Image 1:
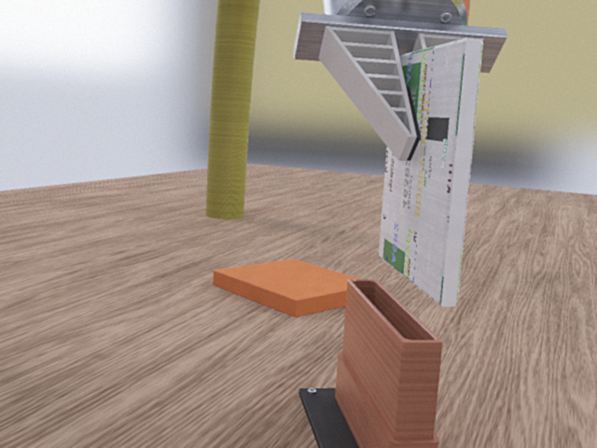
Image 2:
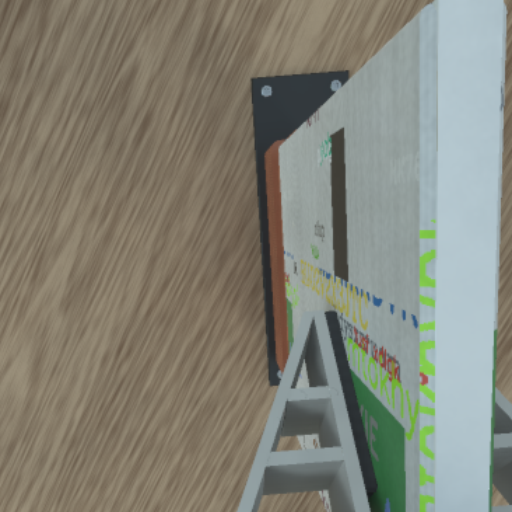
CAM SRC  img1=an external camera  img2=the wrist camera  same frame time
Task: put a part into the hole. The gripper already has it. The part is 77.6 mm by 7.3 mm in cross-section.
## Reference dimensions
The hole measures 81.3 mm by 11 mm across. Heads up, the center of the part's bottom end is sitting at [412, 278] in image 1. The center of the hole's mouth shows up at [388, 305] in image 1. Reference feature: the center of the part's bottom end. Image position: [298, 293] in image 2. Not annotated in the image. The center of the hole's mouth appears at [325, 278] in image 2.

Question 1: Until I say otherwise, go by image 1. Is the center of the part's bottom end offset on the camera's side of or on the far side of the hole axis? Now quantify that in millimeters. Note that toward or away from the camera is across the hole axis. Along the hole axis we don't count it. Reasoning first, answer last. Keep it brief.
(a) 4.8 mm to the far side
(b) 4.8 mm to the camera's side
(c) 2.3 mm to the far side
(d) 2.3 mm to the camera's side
Image 1: leading end at [412, 278], hole at [388, 305]
Image 2: leading end at [298, 293], hole at [325, 278]
Let g be the gap along the axis, d the offset away from image 1's camera, and s the offset to the right in image 1
s ≈ 8.8 mm
In image 1 it looks 11.8 mm out along the axis: 0.96 g + 0.27 d = 11.8
In image 2 it looks 6.9 mm across the axis (down is positive): 0.97 d + 0.26 s = 6.9
Solving: g = 11.0 mm, d = 4.8 mm
=> a
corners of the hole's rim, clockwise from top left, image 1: [351, 279], [374, 280], [437, 339], [406, 339]
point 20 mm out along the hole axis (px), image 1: [392, 257]
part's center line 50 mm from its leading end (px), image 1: [423, 155]
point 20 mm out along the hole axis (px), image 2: [343, 288]
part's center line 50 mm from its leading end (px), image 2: [348, 337]
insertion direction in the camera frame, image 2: [-0.02, -0.19, 0.98]
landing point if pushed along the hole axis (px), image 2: [292, 287]
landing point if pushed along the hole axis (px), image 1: [410, 304]
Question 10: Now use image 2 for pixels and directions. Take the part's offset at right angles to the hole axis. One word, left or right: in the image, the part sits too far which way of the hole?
left
